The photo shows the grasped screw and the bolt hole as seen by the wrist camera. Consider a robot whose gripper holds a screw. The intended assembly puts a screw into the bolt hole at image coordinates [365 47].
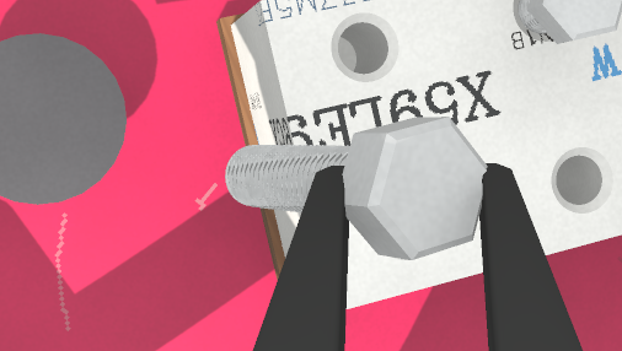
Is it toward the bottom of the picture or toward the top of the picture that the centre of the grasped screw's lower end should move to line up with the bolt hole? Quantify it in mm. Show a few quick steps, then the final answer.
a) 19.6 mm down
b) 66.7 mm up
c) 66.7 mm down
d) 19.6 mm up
Tip at (253, 175), bolt hole at (365, 47)
Gap along the axis ≈ 36.3 mm
Pushed straight in, it lands at (220, 171)
Its miss has a component of 125.5 px toward the bottom of the picture
Scale that way ≈ 6.41 px/mm
Offset = 125.5 / 6.41 = 19.6 mm
Answer: d

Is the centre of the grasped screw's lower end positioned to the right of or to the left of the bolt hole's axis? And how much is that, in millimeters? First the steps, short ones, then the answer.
Tip at (253, 175), bolt hole at (365, 47)
Gap along the axis ≈ 36.3 mm
Pushed straight in, it lands at (220, 171)
Its miss has a component of 144.6 px to the left
Scale that way ≈ 6.34 px/mm
Offset = 144.6 / 6.34 = 22.8 mm
Answer: 22.8 mm left

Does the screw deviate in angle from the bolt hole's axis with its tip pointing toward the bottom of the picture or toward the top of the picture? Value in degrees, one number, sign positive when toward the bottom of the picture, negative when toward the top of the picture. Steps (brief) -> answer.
Tip at (253, 175)
30 mm back along its center line: (370, 183)
If it were straight, that would be at (293, 180)
The difference has a component of 4.0 px toward the bottom of the picture
At about 9.69 px/mm, that's 4.0 / 9.69 = 0.4 mm
Its tail end leans asin(0.4 / 30) = 1° that way, so its tip points toward the top of the picture
Answer: -1

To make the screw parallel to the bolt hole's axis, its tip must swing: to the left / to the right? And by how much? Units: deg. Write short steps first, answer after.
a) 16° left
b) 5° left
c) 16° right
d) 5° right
Tip at (253, 175)
30 mm back along its center line: (370, 183)
If it were straight, that would be at (293, 180)
The difference has a component of 79.5 px to the right
At about 9.52 px/mm, that's 79.5 / 9.52 = 8.4 mm
Its tail end leans asin(8.4 / 30) = 16° that way, so its tip points to the left
Answer: c

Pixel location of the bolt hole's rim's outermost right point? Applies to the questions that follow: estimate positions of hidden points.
(390, 47)

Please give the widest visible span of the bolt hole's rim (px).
52

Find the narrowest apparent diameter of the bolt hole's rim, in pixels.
50
